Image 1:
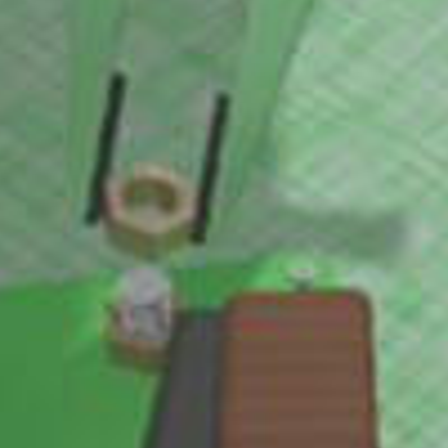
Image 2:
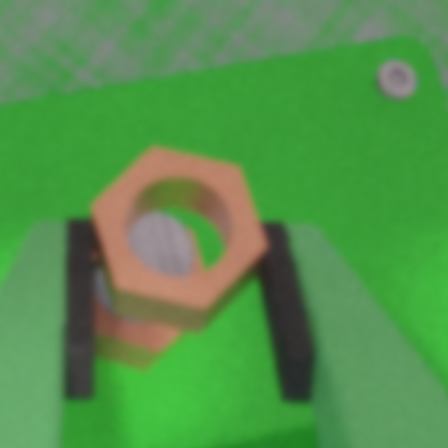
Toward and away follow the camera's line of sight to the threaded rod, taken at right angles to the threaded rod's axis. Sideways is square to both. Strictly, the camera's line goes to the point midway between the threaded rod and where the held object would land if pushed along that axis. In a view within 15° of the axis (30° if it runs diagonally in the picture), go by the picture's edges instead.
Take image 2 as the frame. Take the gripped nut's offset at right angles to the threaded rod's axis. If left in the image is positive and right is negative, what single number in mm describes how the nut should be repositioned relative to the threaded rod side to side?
+1.9 mm
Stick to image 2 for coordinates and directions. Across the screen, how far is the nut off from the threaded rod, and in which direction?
1.9 mm to the right
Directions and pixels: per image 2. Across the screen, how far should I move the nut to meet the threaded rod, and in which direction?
1.9 mm to the left
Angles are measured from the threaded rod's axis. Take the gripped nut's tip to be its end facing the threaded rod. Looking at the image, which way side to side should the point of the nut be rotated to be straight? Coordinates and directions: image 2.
Left
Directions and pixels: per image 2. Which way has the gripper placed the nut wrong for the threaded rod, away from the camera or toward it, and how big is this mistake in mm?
Toward the camera, 3.4 mm.
